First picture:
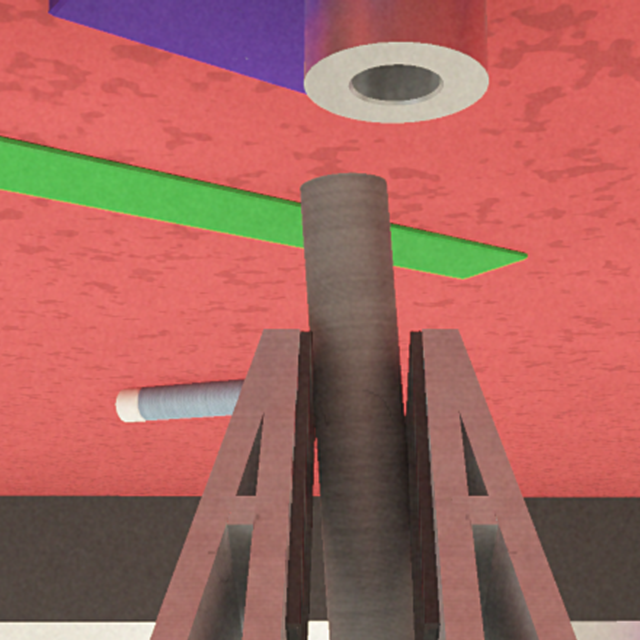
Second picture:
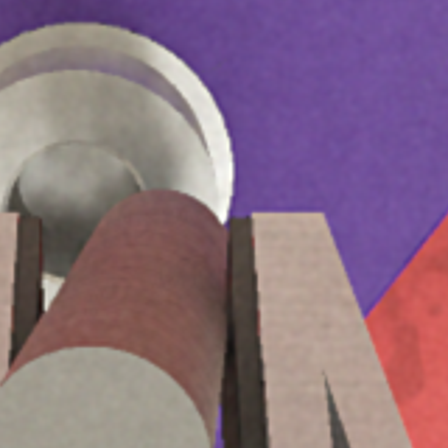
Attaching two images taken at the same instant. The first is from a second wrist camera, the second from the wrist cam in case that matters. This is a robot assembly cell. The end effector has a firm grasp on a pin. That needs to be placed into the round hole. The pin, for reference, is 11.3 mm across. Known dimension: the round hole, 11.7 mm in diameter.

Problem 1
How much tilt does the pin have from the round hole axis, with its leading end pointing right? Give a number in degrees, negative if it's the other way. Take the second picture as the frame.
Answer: 4
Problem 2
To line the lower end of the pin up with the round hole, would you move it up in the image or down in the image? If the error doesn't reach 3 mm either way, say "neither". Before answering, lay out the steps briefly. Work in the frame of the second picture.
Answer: Leading end at (161, 260), round hole at (76, 213)
Gap along the axis ≈ 14.3 mm
Pushed straight in, it lands at (158, 225)
Its miss has a component of 11.6 px down in the image
Scale that way ≈ 11.6 px/mm
Offset = 11.6 / 11.6 = 1.0 mm
=> neither
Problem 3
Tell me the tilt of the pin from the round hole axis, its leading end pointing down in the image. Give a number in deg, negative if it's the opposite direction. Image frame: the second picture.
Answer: 3
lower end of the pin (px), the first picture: (343, 186)
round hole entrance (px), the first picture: (396, 85)
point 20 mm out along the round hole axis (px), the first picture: (397, 230)
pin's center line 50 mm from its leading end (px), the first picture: (371, 579)
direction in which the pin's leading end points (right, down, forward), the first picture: [-0.07, -0.99, 0.14]
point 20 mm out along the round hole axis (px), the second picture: (70, 263)
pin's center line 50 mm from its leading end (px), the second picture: (113, 400)
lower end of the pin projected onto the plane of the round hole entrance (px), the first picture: (343, 82)
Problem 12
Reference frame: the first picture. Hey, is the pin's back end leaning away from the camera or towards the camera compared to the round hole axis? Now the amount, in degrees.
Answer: away, 3 degrees
